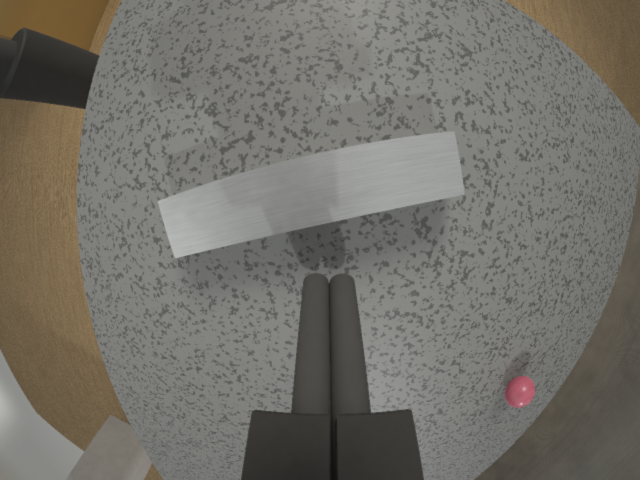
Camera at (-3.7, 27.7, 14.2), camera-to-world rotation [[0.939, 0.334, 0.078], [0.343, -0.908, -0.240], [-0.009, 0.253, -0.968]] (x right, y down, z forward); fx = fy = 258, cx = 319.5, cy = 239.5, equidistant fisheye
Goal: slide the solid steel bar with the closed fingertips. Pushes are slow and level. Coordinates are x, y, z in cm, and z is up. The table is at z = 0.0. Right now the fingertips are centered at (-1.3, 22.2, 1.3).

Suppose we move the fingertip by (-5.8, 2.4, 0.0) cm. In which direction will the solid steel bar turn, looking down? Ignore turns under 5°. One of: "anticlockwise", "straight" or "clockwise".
clockwise

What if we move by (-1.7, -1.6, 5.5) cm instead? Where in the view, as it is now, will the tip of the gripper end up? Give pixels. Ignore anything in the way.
(273, 365)

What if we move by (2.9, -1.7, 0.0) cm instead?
(364, 323)

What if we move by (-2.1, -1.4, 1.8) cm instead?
(280, 310)

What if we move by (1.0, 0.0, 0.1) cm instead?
(346, 291)
